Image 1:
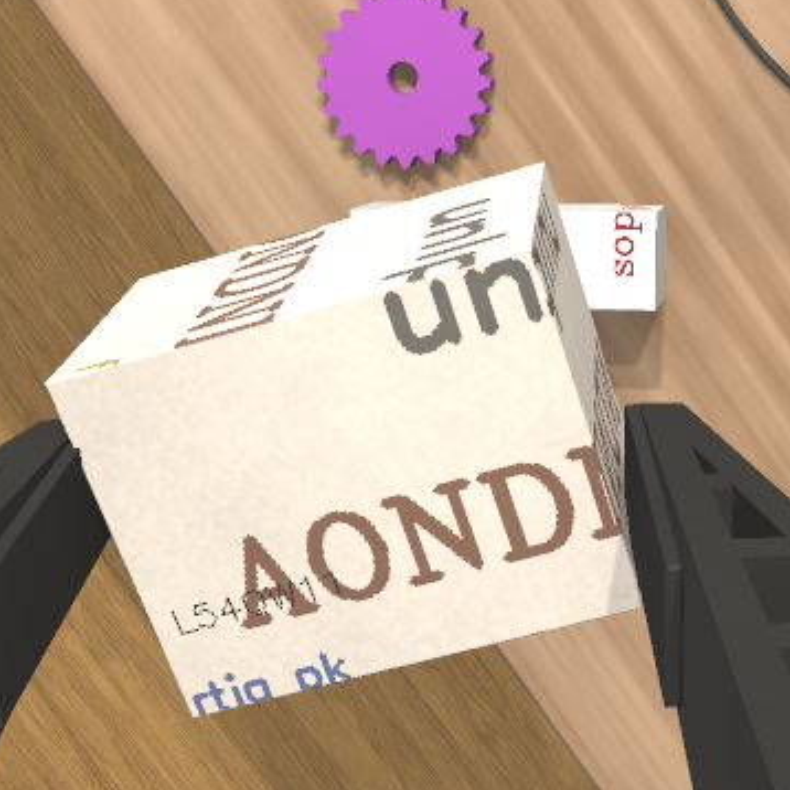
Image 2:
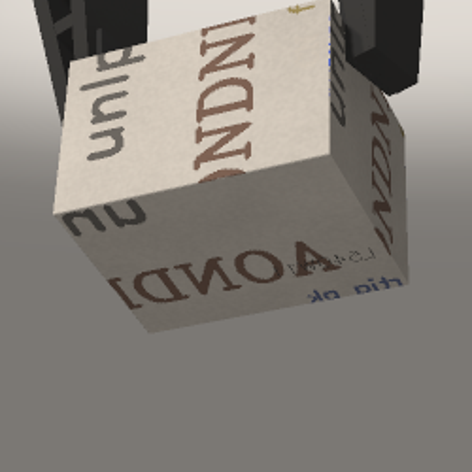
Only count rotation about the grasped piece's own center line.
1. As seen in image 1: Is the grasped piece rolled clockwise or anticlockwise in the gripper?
anticlockwise

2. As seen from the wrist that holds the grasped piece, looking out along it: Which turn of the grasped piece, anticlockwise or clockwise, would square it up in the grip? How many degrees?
clockwise, 16°

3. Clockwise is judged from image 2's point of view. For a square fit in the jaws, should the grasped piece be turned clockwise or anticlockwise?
anticlockwise

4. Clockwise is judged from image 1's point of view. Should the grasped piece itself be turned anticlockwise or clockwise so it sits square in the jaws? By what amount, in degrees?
clockwise, 16°
